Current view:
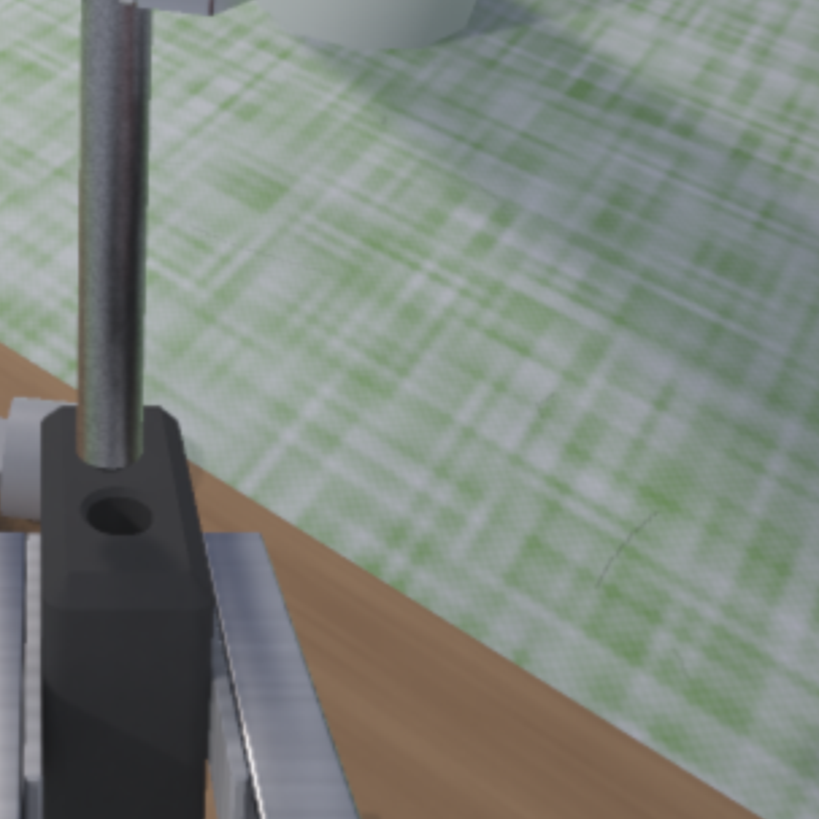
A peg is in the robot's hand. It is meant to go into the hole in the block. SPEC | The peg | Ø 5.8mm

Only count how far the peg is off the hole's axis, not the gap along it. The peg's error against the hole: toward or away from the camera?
Toward
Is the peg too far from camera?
No
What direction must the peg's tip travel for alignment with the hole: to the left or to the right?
Right
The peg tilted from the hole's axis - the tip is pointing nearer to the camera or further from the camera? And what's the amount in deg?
0.0°
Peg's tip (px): [108, 459]
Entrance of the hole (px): [120, 510]
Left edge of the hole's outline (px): [86, 508]
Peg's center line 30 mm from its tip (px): [114, 137]
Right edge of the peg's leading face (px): [131, 459]
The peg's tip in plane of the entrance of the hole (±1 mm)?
No
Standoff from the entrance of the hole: 0.60 cm
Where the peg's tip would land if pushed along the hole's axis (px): [107, 517]
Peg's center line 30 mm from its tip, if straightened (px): [114, 137]
